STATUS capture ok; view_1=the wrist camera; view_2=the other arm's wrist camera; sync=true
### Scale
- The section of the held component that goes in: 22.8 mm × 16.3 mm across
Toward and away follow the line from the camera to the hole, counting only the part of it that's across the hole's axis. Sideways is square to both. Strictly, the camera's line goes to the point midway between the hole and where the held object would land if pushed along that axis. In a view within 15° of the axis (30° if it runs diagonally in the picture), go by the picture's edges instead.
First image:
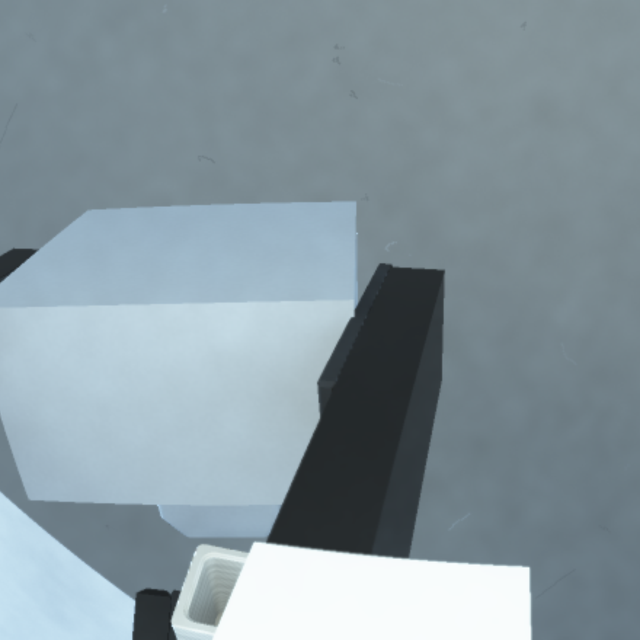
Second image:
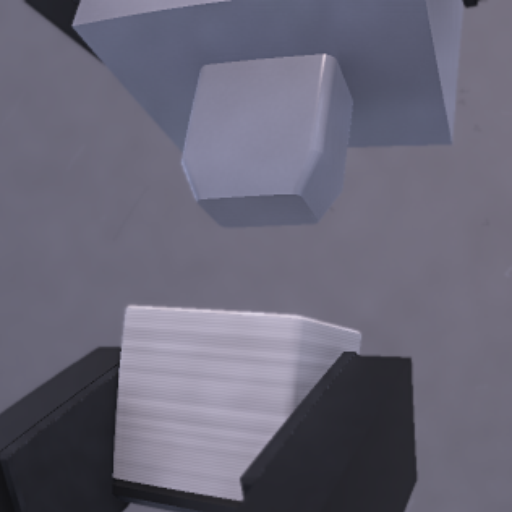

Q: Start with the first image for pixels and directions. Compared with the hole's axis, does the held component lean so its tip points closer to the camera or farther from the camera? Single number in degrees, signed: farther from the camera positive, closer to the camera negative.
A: -9
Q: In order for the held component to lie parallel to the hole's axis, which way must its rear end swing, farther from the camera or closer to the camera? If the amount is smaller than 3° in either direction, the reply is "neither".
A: Closer
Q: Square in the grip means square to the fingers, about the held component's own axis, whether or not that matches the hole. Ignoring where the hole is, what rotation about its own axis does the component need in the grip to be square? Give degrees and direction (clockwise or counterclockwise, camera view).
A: 12° clockwise
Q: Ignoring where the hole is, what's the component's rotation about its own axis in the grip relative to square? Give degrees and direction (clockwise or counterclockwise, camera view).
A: 12° counterclockwise
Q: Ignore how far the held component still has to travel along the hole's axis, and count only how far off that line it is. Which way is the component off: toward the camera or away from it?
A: Away from the camera, 7.1 mm.
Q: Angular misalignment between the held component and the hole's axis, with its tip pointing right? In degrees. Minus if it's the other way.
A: 3
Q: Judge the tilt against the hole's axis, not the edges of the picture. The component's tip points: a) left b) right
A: b
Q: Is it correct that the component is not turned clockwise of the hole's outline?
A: Yes
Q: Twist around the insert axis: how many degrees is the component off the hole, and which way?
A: 9°, counterclockwise
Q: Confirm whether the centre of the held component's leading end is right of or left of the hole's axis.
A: Left
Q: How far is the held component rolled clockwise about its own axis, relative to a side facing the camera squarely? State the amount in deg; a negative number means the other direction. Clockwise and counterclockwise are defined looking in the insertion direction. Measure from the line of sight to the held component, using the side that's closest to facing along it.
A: 15
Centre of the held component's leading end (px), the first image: (229, 516)
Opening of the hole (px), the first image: (249, 594)
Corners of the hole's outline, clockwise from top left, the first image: (206, 553), (311, 572), (298, 638), (184, 616)
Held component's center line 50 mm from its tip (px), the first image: (190, 268)
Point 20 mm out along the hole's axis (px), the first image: (240, 533)
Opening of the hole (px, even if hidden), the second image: (245, 318)
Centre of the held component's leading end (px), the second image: (258, 211)
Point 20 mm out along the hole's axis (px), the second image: (265, 179)
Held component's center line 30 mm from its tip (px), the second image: (285, 46)
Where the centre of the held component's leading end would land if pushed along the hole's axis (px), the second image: (243, 321)
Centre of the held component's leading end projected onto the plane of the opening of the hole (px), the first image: (237, 568)
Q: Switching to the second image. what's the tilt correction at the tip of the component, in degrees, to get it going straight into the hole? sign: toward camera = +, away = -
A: -10°
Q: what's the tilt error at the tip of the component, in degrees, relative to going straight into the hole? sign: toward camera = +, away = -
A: +10°
